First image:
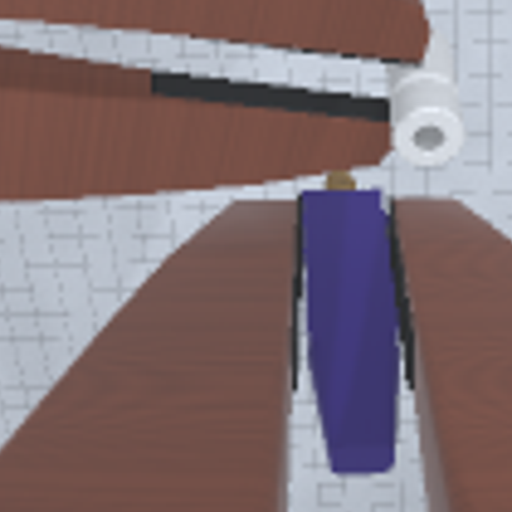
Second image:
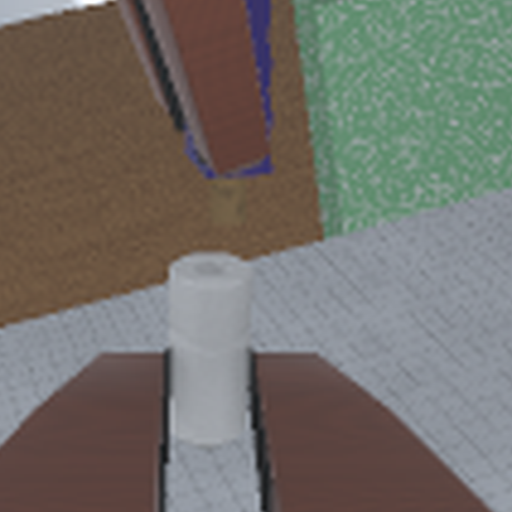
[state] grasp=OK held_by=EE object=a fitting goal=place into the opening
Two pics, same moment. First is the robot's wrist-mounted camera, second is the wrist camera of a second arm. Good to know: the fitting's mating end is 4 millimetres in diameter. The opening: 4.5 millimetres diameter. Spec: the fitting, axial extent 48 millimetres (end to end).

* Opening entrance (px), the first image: [429, 139]
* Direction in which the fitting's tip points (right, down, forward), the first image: [-0.03, -0.52, 0.85]
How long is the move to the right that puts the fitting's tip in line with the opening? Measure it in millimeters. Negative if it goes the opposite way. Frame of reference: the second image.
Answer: -1.7
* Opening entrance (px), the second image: [211, 267]
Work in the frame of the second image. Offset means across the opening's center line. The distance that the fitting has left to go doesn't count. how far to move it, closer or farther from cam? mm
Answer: farther, 12.8 mm
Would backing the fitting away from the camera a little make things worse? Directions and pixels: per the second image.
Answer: No
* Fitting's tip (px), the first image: [339, 181]
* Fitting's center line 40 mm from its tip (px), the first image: [357, 405]
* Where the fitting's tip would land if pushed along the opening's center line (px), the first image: [338, 130]
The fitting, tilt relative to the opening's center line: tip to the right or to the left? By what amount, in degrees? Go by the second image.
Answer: Can't tell exactly from this view: somewhere between 8° left and 27° right. A closer look or another angle would help.
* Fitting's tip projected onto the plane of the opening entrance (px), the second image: [224, 313]
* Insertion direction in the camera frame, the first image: [0.00, -0.56, 0.83]
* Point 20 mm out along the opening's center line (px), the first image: [441, 233]
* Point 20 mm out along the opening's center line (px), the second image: [217, 110]
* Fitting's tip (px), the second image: [228, 219]
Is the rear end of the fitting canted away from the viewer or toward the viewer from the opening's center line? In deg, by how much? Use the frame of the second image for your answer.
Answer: Unclear from this view: probably between 29° toward and 9° away. I'd look again from closer, or from another side.
